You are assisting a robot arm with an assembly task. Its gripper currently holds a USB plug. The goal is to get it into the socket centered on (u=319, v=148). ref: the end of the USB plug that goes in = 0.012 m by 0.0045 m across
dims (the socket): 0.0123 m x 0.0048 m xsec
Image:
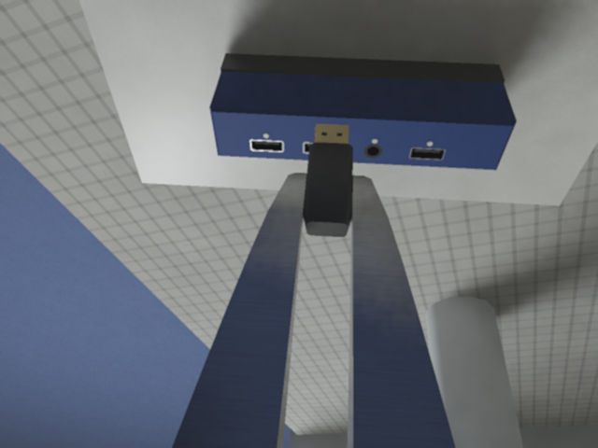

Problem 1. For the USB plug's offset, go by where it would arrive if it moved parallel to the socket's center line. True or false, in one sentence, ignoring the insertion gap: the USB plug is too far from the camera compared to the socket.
False, it is not too far from the camera.
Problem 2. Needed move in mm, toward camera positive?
-14 mm
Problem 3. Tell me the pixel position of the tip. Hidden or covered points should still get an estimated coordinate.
[332, 129]
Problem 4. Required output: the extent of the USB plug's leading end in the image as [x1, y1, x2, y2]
[315, 123, 349, 134]
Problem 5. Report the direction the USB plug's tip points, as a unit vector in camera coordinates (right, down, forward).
[0.08, -0.76, 0.65]
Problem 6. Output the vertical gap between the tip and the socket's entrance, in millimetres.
5
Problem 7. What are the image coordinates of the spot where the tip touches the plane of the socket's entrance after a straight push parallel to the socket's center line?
[332, 120]
